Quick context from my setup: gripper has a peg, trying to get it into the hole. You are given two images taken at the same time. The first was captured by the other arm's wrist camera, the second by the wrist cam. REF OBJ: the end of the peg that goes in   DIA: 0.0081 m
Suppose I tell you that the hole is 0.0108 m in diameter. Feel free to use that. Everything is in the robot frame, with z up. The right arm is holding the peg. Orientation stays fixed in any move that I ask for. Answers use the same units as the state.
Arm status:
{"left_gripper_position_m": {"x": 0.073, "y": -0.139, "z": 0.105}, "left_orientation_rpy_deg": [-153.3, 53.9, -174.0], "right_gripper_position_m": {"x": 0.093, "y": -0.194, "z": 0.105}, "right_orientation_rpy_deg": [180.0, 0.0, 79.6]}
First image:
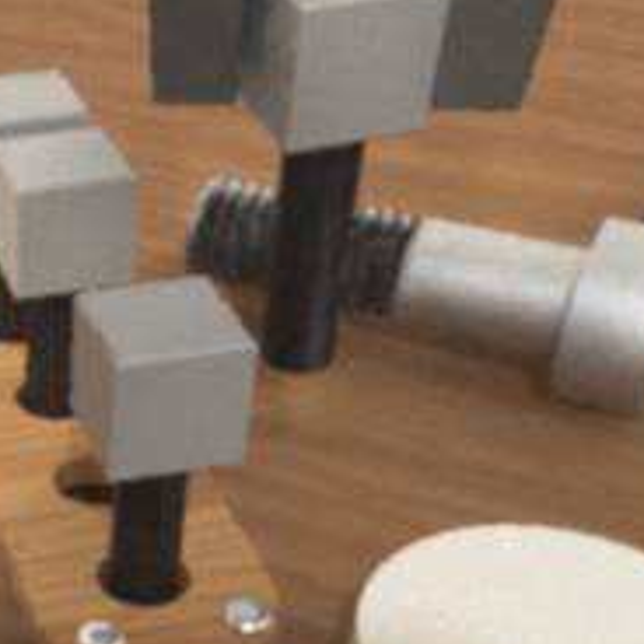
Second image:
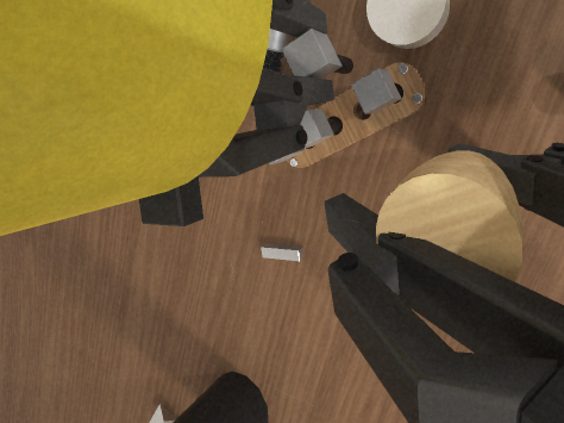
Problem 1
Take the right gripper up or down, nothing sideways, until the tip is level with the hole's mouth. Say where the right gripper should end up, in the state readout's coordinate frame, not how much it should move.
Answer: {"x": 0.093, "y": -0.194, "z": 0.084}

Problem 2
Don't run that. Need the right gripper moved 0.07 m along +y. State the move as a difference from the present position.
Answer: {"x": 0.000, "y": 0.070, "z": 0.000}
